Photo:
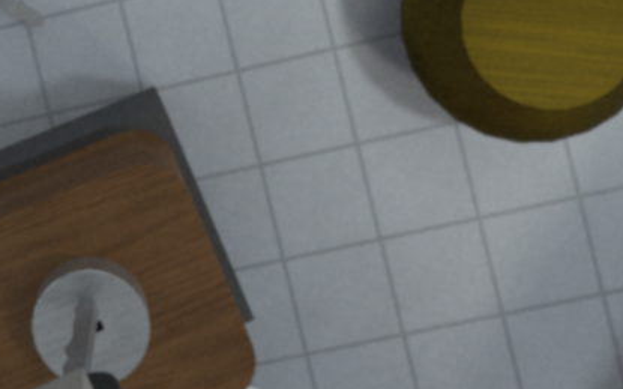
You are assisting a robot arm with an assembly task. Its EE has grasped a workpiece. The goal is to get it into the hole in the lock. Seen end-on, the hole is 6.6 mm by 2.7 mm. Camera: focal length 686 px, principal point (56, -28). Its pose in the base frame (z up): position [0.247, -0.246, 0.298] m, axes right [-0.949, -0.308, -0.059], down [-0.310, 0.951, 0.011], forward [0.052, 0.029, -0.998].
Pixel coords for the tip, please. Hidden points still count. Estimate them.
(86, 303)
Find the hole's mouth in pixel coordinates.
(90, 329)
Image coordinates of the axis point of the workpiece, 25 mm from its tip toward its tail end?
(75, 362)
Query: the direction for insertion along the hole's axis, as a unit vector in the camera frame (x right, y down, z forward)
[0.06, -0.01, 1.00]
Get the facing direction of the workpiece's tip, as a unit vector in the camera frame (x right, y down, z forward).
[0.14, -0.04, 0.99]
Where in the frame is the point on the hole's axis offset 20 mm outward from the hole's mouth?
(90, 376)
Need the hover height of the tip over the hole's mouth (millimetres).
1.2 mm
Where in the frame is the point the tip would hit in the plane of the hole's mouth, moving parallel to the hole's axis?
(86, 300)
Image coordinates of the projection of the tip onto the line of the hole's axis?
(90, 331)
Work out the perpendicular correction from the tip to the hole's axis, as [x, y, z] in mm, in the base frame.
[-3.3, 6.6, 0.0]
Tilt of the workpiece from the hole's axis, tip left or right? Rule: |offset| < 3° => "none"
right
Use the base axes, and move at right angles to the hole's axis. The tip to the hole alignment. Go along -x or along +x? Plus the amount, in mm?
-x, 3.3 mm
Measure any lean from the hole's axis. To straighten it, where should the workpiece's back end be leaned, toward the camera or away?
It should be leaned toward the camera.
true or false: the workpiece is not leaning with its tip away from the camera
true
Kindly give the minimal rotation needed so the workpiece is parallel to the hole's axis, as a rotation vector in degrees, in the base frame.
[3, -4, 0]
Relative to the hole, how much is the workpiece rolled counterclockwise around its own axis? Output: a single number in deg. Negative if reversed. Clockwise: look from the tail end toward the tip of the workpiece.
2
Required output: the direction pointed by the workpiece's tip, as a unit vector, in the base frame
[-0.06, -0.05, -1.00]
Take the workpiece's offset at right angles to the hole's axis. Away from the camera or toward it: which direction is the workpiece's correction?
Away from the camera.
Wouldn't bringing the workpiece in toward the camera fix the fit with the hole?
No
